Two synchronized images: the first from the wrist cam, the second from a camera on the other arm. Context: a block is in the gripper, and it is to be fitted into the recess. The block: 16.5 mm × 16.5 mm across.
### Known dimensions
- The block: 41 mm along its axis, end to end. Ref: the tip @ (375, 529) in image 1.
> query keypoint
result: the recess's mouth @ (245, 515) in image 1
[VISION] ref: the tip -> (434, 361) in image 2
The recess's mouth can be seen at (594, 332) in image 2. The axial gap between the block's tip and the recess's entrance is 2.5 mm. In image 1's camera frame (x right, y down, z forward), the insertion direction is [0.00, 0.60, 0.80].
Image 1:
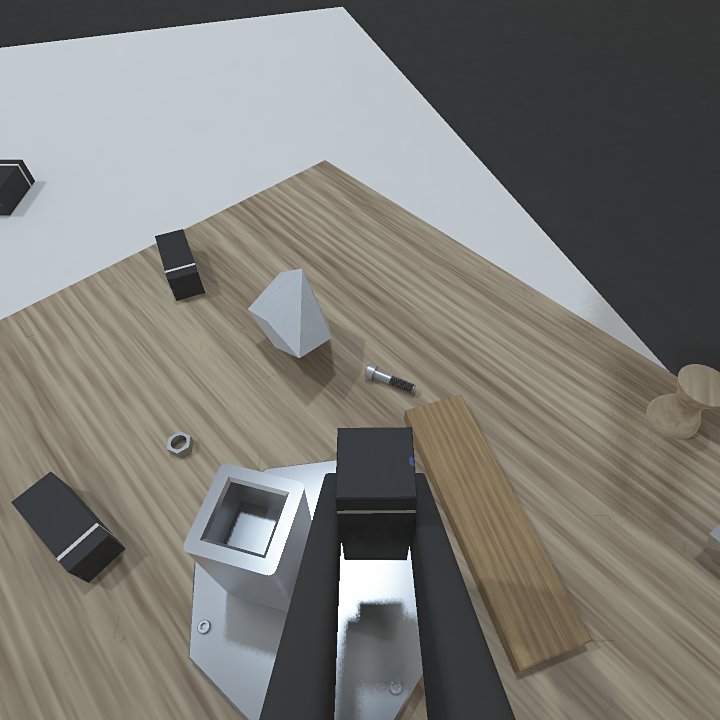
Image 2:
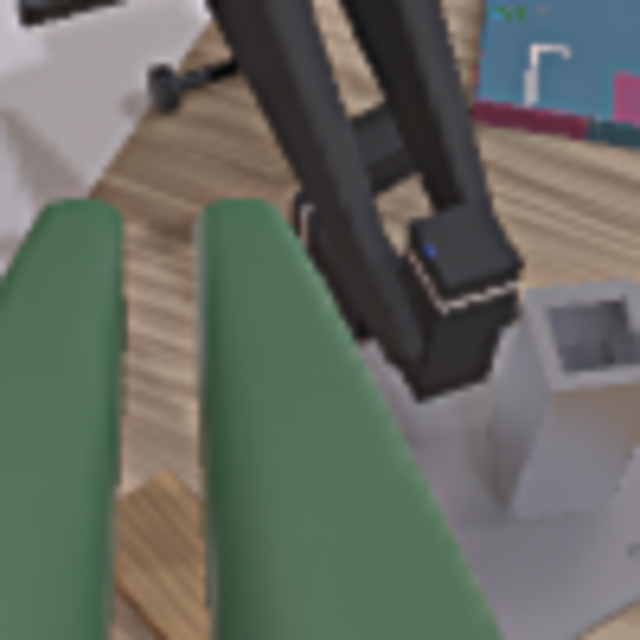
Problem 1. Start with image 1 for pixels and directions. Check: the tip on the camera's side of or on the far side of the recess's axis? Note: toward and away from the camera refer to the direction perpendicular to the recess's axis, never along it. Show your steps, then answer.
Image 1: tip at (375, 529), recess at (245, 515)
Image 2: tip at (434, 361), recess at (594, 332)
Let g be the gap along the axis, d the offset away from image 1's camera, and s the offset to the right in image 1
s ≈ 33.7 mm
In image 1 it looks -21.9 mm out along the axis: 0.39 g + 0.88 d - 0.27 s = -21.9
In image 2 it looks -16.0 mm out along the axis: 0.62 g - 0.37 d - 0.69 s = -16.0
Solving: g = 2.4 mm, d = -15.6 mm
Answer: Camera's side
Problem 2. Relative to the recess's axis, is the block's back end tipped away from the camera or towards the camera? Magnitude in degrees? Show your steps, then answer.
Tip at (375, 529)
30 mm back along its center line: (375, 482)
If it were straight, that would be at (378, 487)
The difference has a component of 5.1 px away from the camera
At about 4.25 px/mm, that's 5.1 / 4.25 = 1.2 mm
Its back end leans asin(1.2 / 30) = 2° that way, so its tip points towards the camera
Answer: 2° away
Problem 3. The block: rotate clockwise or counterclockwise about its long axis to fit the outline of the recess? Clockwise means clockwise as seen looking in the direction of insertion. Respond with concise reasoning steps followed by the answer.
Across its tip, its midline runs from (345, 529) to (405, 529)
Matched to the recess, that would run from (346, 522) to (404, 537)
So it's rolled about 15° counterclockwise
Answer: Clockwise
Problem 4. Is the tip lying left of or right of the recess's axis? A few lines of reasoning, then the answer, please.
Tip at (375, 529), recess at (245, 515)
Gap along the axis ≈ 2.5 mm
Pushed straight in, it lands at (374, 532)
Its miss has a component of 121.0 px right
Scale that way ≈ 3.6 px/mm
Offset = 121.0 / 3.6 = 33.6 mm
Answer: Right
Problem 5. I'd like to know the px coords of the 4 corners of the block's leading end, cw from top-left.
(345, 501), (403, 500), (406, 560), (344, 561)
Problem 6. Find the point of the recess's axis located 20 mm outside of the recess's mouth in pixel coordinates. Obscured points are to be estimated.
(231, 488)
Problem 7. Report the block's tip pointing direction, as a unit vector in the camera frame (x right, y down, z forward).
[0.02, 0.63, 0.78]
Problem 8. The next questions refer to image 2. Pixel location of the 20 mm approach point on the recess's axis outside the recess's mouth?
(613, 275)
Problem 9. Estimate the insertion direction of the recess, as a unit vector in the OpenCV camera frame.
[0.02, 0.63, 0.78]
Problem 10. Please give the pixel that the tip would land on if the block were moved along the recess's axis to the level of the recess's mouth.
(433, 368)
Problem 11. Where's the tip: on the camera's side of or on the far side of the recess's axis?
Camera's side
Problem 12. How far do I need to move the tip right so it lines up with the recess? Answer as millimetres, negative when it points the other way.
31.2
